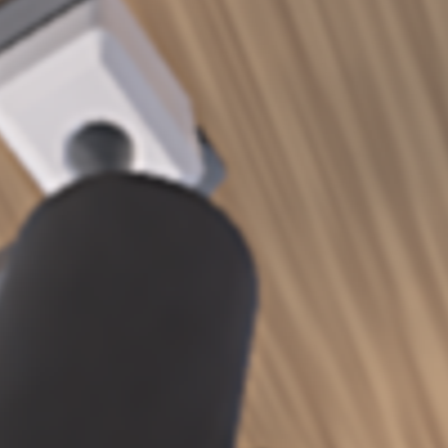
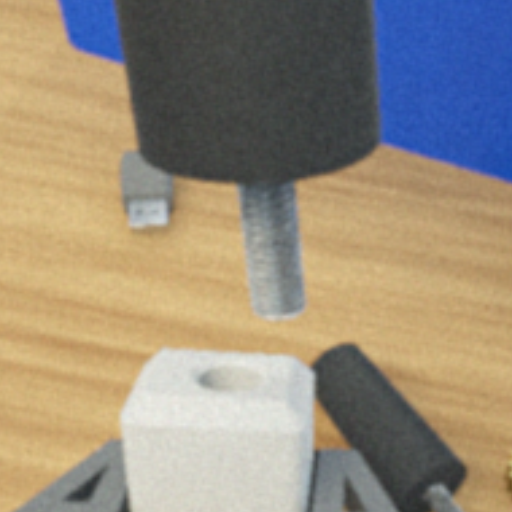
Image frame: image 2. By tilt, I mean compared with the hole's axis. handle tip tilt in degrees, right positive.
5

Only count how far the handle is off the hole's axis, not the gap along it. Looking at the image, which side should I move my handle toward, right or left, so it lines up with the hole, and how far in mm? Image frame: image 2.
Left, 5 mm

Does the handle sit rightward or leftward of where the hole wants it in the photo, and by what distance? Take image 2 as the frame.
Rightward, 5 mm

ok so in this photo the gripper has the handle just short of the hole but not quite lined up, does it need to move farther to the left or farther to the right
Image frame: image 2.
farther to the left

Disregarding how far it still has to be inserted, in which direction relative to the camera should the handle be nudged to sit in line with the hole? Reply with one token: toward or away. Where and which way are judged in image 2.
toward

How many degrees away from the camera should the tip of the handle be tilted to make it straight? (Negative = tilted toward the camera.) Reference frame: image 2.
-7°

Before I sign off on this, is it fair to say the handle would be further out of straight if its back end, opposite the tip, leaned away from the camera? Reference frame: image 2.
No

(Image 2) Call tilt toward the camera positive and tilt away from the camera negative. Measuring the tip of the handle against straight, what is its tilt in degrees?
-7°
